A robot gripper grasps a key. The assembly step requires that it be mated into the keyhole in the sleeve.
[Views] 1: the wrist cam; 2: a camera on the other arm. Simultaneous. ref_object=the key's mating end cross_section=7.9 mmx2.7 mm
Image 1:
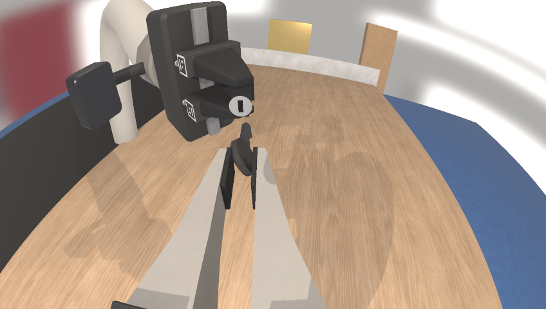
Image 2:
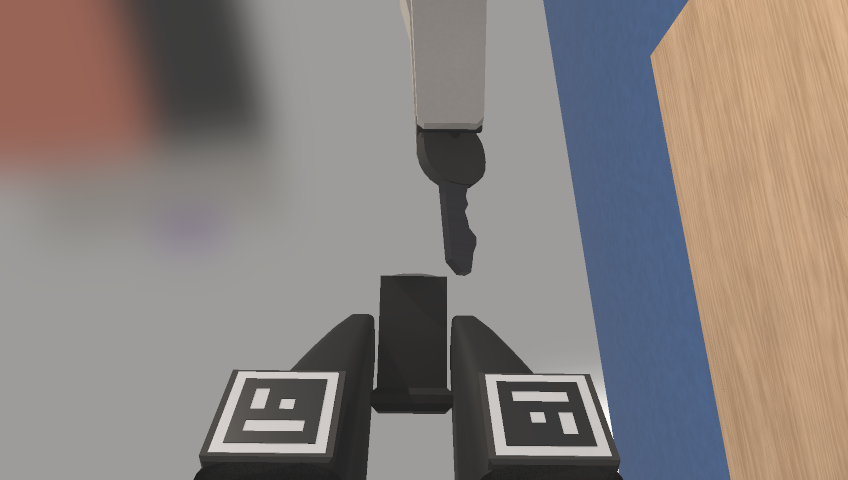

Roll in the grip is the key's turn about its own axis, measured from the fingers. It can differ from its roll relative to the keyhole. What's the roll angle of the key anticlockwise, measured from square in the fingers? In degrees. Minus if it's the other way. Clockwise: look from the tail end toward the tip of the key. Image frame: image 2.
29
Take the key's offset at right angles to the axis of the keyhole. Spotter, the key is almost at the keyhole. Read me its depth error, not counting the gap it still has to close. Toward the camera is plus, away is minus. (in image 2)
-4 mm
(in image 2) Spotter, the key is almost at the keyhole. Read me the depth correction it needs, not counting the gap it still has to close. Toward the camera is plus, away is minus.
+4 mm
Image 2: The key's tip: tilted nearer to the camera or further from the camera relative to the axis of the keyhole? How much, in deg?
nearer, 2°
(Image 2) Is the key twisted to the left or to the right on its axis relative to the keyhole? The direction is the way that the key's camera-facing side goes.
right
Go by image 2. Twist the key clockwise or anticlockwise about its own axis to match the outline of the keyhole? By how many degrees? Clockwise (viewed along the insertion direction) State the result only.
clockwise, 29°
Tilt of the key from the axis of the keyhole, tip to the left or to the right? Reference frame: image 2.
right
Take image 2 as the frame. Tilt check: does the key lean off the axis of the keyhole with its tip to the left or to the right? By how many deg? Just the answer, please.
right, 5°
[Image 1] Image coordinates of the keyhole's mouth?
(240, 106)
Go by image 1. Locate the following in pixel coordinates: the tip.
(247, 125)
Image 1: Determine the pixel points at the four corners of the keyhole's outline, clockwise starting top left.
(237, 100), (242, 100), (243, 112), (238, 112)
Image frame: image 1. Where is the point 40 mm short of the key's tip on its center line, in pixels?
(242, 166)
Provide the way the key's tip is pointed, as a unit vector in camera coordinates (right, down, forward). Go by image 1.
[-0.02, -0.58, 0.81]
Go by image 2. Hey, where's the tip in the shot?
(463, 273)
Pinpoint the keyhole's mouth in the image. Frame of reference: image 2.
(413, 281)
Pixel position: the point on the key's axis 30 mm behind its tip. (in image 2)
(452, 160)
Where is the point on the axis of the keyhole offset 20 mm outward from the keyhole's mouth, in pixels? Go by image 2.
(415, 200)
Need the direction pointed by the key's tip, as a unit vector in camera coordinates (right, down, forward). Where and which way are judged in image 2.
[0.07, 0.93, -0.36]
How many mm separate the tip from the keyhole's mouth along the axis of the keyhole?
3 mm
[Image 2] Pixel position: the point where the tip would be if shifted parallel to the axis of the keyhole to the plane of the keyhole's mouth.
(463, 286)
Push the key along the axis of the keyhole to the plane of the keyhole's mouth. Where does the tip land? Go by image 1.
(248, 123)
